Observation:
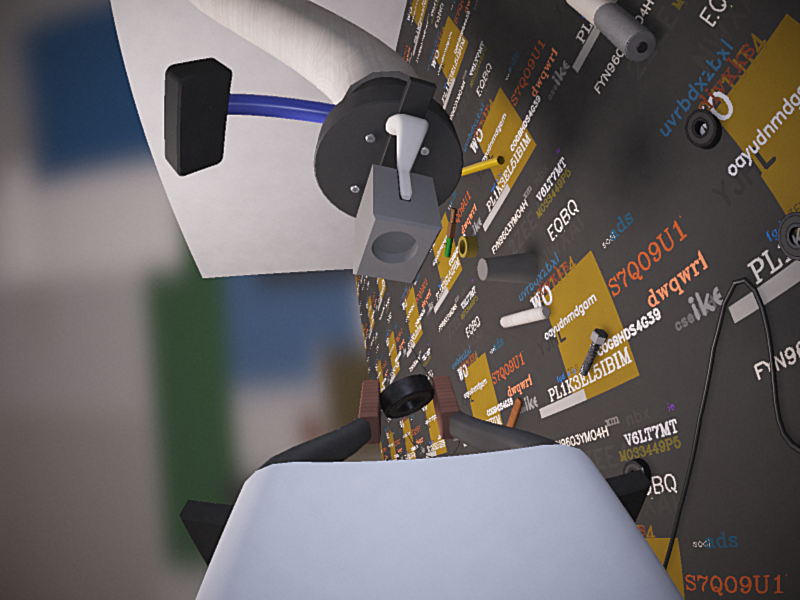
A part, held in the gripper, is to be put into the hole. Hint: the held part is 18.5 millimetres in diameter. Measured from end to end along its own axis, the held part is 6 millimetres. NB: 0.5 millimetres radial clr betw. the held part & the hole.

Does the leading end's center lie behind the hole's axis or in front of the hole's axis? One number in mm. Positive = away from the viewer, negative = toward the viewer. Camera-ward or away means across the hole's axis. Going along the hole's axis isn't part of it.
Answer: +4.5
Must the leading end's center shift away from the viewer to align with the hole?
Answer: no
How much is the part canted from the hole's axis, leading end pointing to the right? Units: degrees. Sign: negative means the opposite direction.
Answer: -21
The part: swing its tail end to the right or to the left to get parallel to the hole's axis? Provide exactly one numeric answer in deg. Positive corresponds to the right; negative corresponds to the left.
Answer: -21
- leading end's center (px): (403, 390)
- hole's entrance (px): (394, 248)
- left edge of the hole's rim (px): (371, 249)
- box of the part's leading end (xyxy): [378, 374, 428, 404]
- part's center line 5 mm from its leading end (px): (409, 402)
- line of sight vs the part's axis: 67 degrees
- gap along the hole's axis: 61.4 mm
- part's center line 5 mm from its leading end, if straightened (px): (404, 403)
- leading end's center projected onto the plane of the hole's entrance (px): (394, 255)
